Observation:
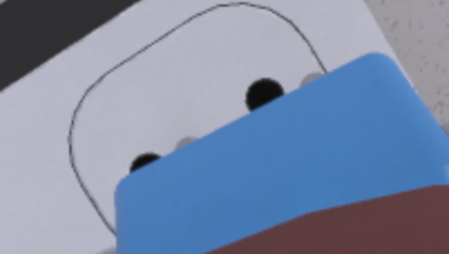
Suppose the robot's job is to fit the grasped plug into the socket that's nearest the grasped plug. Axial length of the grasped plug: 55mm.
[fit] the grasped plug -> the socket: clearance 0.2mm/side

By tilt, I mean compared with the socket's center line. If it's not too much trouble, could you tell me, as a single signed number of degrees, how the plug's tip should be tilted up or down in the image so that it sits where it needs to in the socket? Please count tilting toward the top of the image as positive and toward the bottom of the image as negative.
-15°
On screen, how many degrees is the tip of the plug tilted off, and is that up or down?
15°, up
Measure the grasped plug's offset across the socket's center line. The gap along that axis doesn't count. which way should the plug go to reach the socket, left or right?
left
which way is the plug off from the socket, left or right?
right
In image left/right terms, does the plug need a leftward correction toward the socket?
Yes
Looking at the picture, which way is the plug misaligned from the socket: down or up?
Up
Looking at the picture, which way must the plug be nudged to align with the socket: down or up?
Down
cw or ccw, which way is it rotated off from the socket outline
cw
